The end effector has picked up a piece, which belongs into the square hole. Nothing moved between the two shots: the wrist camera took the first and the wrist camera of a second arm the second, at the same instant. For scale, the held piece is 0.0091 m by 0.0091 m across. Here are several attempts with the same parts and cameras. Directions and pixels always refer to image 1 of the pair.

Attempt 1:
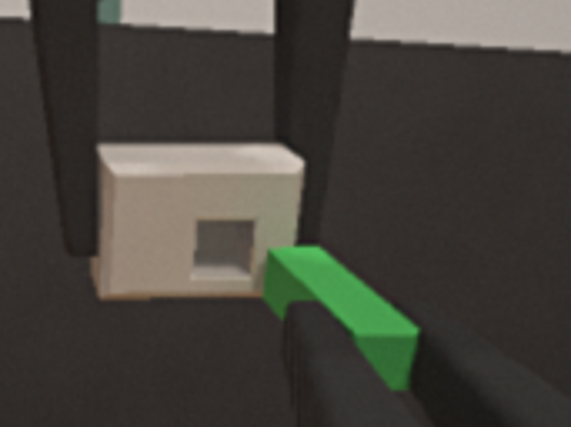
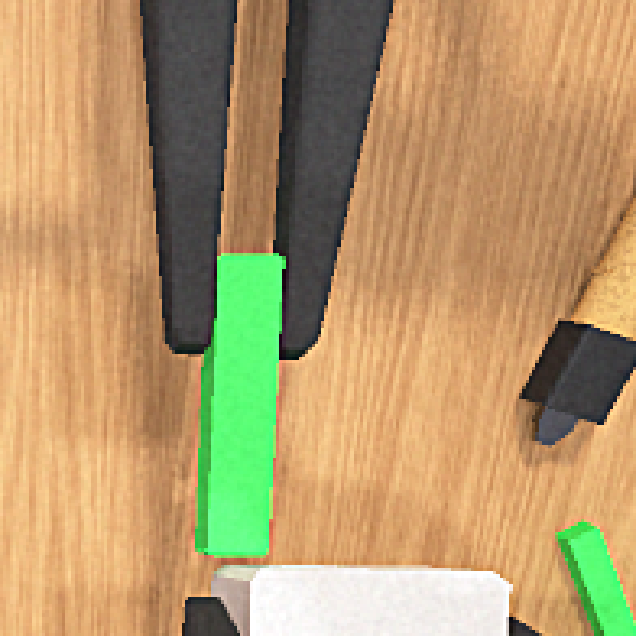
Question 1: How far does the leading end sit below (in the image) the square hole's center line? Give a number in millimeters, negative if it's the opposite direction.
4
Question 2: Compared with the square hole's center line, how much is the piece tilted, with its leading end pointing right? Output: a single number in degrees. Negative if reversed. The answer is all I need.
0
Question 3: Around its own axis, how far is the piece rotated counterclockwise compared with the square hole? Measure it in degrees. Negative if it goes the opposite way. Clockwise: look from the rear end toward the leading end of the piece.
0
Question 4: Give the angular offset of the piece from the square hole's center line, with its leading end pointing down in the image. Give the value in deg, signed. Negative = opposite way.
2
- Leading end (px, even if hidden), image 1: (289, 271)
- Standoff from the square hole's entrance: 2 mm

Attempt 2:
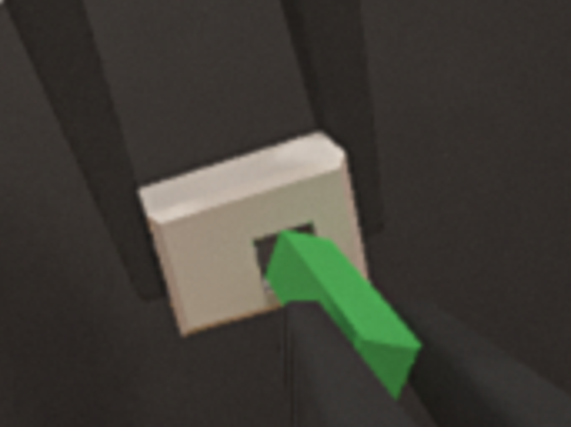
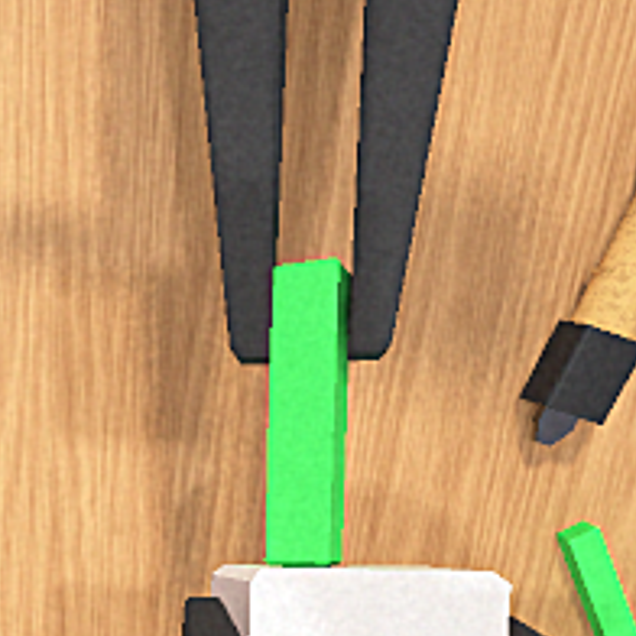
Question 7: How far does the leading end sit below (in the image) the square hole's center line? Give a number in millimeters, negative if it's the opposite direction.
0
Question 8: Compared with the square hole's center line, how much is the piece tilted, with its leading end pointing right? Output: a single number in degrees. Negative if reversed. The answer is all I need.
-1
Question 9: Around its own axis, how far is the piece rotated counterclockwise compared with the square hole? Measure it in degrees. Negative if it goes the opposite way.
-30
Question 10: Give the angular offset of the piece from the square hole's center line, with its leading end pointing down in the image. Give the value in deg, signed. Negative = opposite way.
0
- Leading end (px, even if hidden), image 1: (296, 257)
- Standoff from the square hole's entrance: 0 mm
